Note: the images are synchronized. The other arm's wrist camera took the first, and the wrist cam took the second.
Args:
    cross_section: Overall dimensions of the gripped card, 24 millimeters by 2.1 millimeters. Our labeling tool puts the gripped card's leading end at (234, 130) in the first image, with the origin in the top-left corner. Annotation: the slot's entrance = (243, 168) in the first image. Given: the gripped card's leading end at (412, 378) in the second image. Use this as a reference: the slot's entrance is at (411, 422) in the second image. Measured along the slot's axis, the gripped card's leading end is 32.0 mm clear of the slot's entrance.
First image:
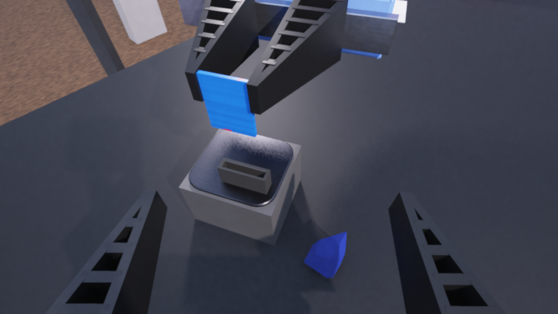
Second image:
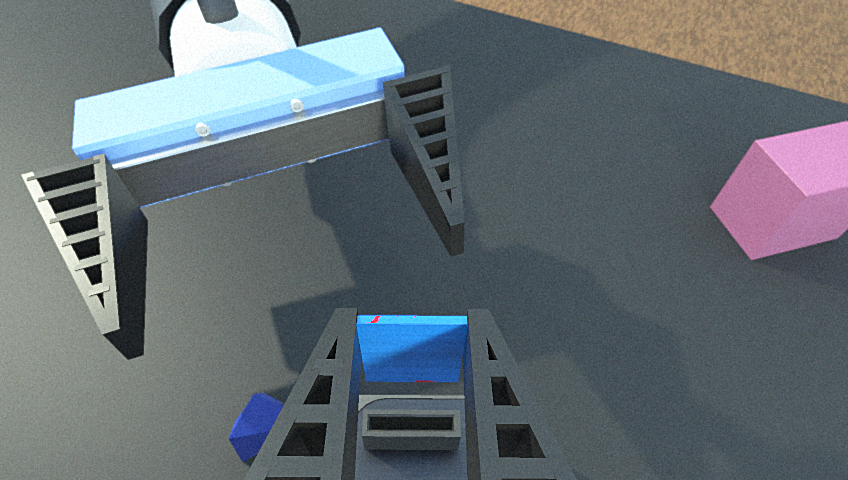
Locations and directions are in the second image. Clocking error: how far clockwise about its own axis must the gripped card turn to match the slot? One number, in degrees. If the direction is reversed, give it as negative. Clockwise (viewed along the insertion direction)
0

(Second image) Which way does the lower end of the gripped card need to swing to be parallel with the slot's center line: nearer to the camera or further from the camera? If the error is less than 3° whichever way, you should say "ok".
ok

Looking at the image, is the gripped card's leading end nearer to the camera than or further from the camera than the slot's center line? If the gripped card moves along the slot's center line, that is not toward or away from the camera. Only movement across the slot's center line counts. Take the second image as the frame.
further
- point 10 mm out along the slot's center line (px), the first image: (241, 157)
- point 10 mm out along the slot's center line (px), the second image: (411, 411)
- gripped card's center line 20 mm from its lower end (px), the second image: (412, 344)
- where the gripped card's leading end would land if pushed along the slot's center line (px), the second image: (411, 419)
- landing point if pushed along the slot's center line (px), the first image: (242, 170)
